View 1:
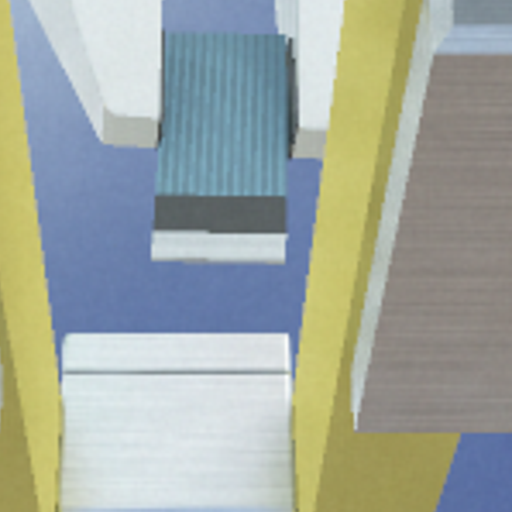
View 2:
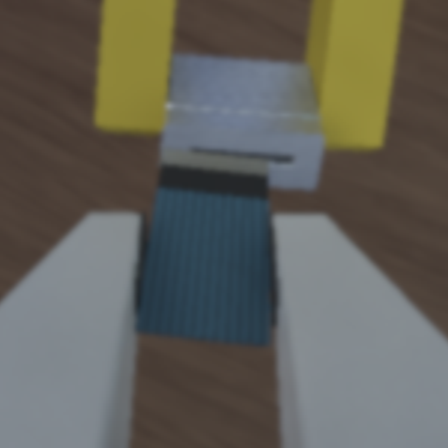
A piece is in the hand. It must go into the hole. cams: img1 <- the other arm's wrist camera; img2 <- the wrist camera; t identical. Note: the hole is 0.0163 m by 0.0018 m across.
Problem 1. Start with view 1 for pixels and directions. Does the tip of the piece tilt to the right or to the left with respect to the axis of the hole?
left

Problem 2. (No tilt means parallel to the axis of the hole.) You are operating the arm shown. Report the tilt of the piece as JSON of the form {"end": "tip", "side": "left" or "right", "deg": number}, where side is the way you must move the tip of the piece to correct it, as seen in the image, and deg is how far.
{"end": "tip", "side": "right", "deg": 2}

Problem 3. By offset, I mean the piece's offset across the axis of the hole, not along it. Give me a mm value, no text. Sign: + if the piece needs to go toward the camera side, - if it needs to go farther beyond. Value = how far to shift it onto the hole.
-6.3

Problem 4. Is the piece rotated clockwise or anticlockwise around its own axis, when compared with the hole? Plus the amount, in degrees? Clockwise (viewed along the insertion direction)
1 degree clockwise
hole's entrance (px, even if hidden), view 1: (176,364)
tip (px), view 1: (218,260)
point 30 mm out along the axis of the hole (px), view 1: (176,175)
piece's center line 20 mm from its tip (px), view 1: (223,137)
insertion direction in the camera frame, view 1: [0.00, 0.81, -0.58]
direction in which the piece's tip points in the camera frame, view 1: [-0.04, 0.81, -0.58]
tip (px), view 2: (215,155)
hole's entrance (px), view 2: (241,157)
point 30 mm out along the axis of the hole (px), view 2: (247,280)
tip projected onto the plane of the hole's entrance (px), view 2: (215,120)
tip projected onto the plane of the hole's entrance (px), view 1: (219,327)

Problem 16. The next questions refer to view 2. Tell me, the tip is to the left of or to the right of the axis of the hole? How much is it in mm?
3.9 mm left

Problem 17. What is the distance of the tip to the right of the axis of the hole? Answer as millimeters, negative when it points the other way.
-3.9

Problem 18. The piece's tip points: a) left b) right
b

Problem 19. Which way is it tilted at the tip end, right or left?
right
